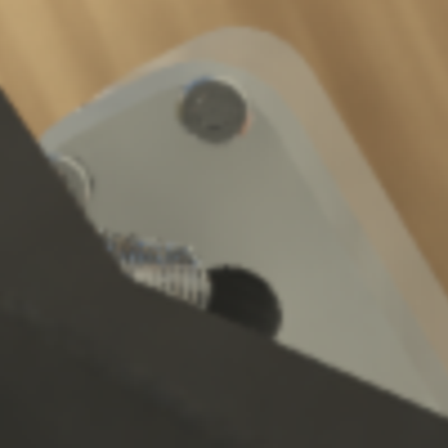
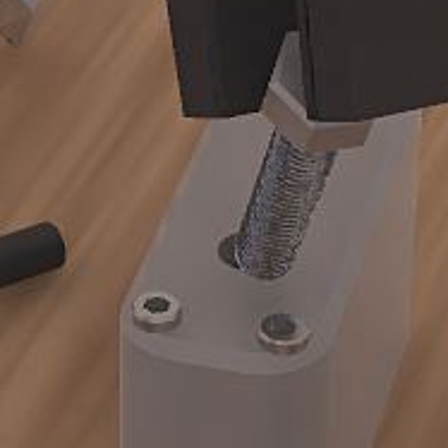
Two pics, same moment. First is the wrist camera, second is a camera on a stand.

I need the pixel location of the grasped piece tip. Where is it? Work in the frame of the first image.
(171, 287)

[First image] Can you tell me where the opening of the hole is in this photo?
(231, 311)

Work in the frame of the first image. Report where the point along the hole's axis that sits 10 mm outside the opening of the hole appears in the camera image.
(221, 345)

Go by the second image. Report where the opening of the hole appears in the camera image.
(250, 251)

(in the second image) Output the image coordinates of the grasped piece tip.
(263, 253)

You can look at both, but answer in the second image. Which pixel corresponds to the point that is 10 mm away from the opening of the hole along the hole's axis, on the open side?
(252, 187)

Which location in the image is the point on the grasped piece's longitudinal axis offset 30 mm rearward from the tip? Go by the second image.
(301, 151)

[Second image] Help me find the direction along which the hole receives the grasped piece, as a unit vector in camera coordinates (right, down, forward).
[0.01, 0.84, 0.55]

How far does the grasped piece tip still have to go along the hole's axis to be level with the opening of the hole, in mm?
3.5 mm

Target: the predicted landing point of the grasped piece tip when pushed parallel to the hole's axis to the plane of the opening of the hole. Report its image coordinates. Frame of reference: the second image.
(263, 275)

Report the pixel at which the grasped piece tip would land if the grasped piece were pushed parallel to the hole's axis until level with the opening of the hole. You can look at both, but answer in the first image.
(176, 277)

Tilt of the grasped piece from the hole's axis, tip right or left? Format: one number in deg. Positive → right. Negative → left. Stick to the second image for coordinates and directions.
-8

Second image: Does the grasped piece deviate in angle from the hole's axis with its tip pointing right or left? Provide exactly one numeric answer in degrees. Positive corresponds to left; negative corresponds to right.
8

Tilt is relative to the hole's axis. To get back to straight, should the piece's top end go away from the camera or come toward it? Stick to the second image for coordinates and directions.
Away

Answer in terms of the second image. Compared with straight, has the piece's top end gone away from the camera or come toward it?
Toward

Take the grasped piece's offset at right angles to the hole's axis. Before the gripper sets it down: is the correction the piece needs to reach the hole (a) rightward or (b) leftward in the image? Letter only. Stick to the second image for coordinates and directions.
b

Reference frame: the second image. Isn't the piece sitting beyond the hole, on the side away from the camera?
No

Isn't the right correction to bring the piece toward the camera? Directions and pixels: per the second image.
No

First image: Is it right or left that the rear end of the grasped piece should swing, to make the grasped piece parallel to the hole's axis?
right

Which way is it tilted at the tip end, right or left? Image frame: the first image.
right
